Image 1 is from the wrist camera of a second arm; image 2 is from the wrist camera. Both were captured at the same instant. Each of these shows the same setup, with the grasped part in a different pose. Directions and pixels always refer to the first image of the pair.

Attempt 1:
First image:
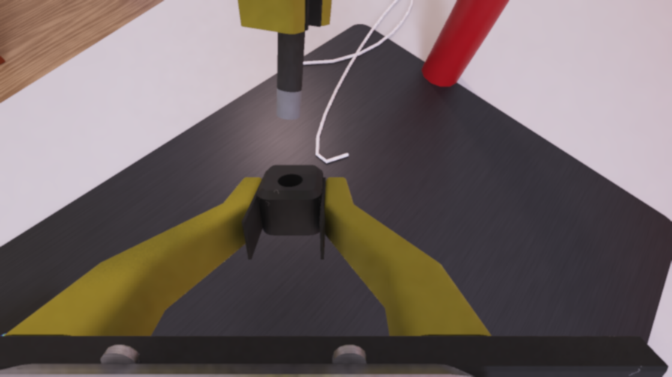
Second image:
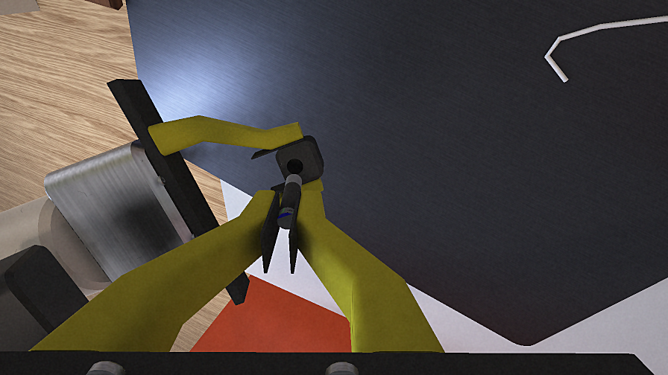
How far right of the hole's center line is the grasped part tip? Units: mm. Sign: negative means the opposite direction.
1.2

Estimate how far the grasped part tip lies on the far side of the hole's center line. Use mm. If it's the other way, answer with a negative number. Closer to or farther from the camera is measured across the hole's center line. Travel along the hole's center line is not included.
1.4

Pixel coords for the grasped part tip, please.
[288, 115]

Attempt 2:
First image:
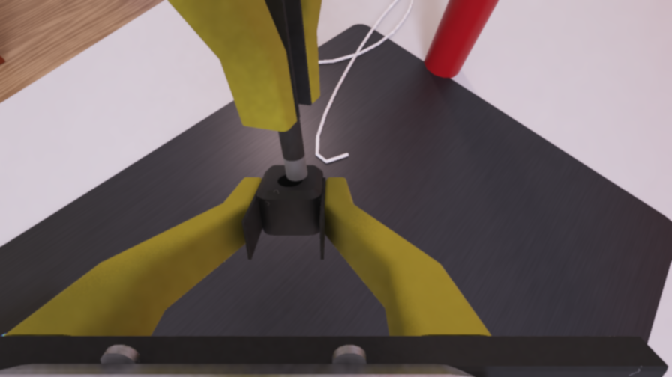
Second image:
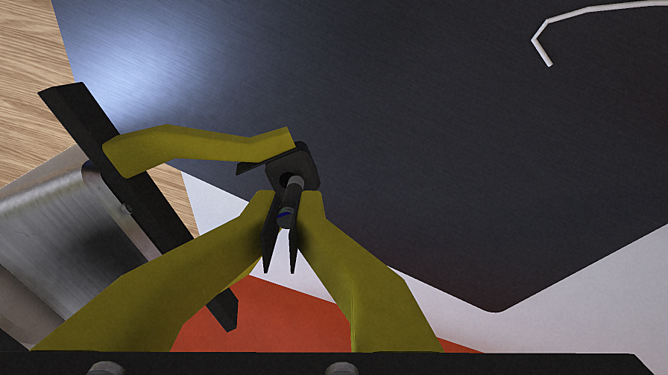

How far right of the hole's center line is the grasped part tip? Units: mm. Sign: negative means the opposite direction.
2.4

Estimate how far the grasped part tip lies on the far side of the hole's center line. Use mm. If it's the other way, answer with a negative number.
2.5

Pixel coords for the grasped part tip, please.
[297, 174]

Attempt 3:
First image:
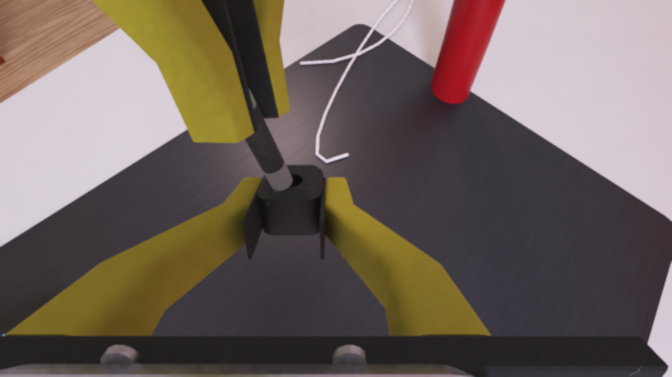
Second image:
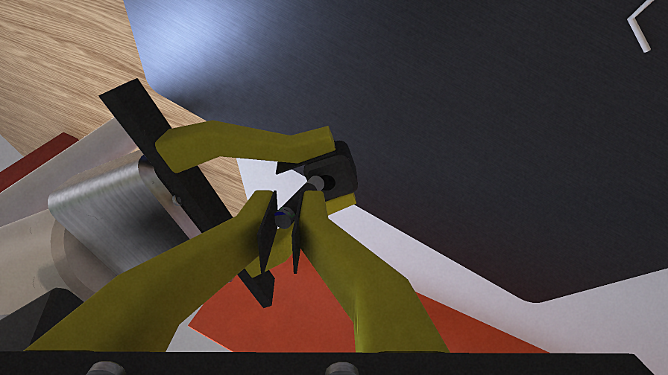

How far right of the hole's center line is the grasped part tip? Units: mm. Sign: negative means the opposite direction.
-2.7

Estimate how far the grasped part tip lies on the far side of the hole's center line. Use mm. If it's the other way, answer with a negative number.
-3.0

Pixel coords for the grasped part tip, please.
[282, 182]

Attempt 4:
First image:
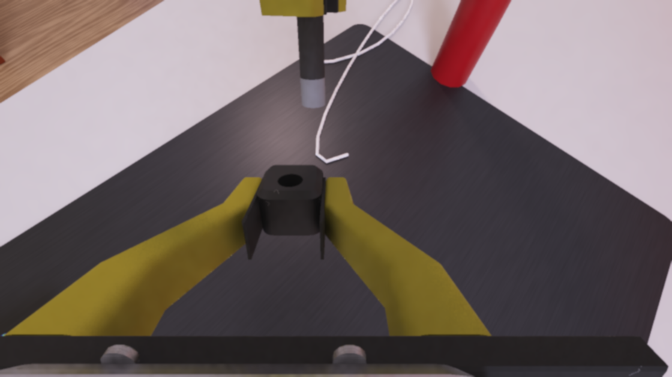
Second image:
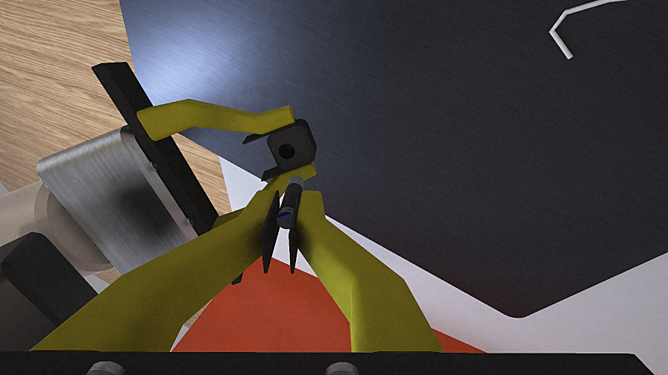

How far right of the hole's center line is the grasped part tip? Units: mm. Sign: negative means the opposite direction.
8.8

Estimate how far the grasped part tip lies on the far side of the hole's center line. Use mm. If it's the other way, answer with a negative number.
3.4

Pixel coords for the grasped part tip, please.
[313, 104]

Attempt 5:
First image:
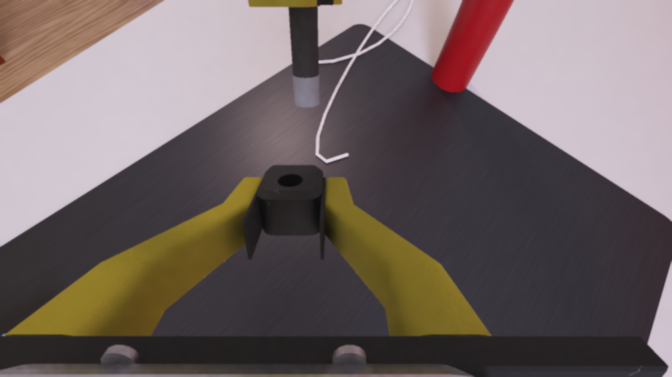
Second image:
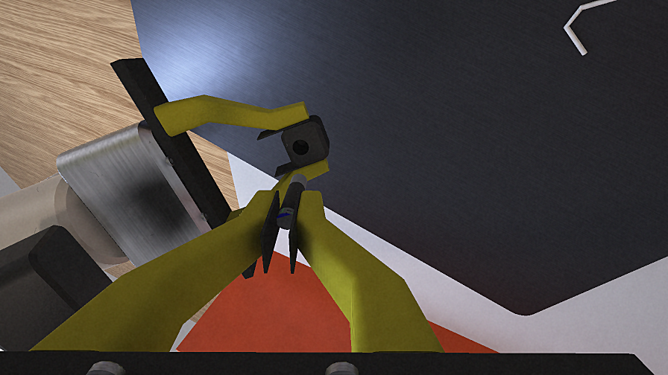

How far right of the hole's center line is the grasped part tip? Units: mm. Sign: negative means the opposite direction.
6.8

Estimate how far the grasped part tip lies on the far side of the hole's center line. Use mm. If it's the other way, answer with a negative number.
-1.5

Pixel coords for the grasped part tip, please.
[307, 103]
